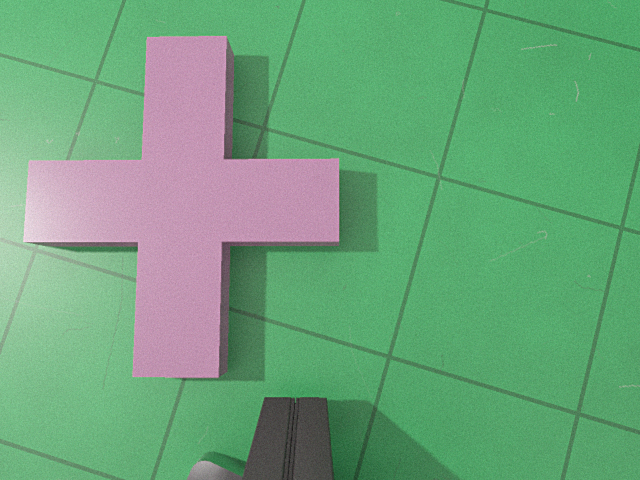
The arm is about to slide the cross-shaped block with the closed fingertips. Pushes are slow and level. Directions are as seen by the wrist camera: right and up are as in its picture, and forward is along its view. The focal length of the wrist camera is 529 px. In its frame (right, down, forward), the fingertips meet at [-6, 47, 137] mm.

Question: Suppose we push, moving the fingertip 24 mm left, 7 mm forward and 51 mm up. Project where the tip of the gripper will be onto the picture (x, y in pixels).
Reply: [209, 225]

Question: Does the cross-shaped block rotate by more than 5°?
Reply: No.
